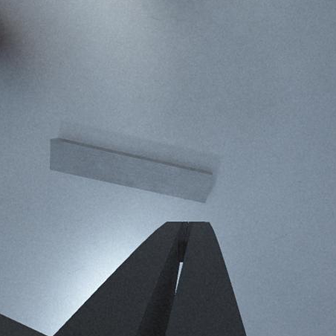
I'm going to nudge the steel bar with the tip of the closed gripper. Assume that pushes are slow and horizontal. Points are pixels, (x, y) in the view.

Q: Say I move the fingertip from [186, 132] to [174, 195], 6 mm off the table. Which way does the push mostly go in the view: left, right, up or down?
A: down

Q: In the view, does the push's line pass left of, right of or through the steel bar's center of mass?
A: Right of it

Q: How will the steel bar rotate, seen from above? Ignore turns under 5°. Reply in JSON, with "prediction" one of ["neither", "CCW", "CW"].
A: {"prediction": "CW"}
